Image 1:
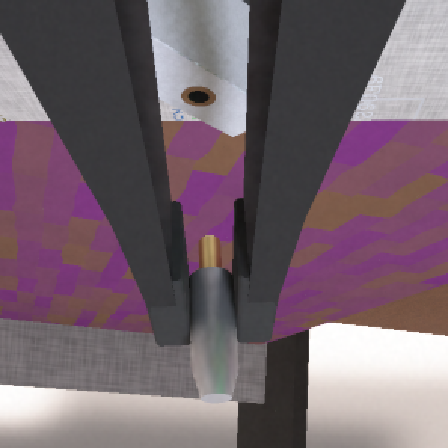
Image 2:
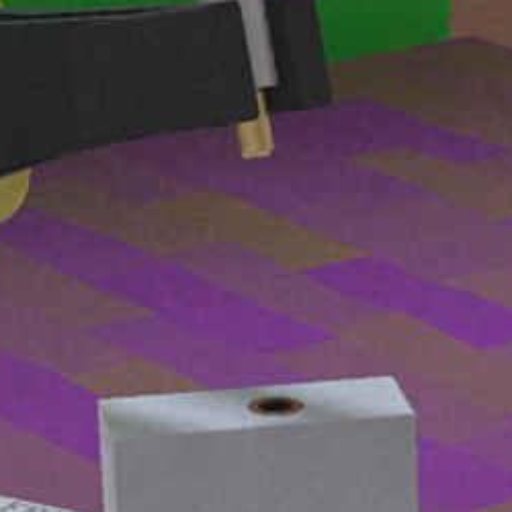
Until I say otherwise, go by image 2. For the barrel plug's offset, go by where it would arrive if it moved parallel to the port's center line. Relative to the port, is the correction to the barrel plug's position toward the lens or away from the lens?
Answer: Toward the lens
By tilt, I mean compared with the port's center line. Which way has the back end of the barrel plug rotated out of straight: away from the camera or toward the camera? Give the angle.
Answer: Away from the camera, 13.3°
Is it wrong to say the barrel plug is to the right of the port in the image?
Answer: Yes
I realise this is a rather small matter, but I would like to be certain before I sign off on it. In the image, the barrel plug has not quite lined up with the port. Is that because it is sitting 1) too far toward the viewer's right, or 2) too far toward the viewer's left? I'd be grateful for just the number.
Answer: 2
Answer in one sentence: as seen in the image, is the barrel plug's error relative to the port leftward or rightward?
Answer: Its error is leftward.
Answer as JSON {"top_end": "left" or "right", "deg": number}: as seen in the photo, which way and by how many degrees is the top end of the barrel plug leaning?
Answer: {"top_end": "left", "deg": 8.1}
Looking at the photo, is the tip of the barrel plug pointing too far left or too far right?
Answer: It's pointing too far right.
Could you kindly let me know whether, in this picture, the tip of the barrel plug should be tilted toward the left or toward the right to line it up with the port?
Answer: The tip should be tilted toward the left.
